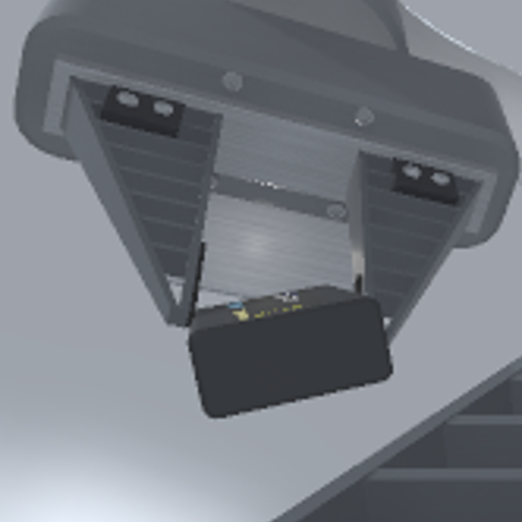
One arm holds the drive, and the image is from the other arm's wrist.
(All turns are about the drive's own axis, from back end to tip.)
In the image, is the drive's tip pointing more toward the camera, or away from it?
toward

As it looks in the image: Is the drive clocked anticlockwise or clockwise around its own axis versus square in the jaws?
anticlockwise

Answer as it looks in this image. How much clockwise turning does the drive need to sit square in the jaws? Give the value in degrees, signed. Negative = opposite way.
23
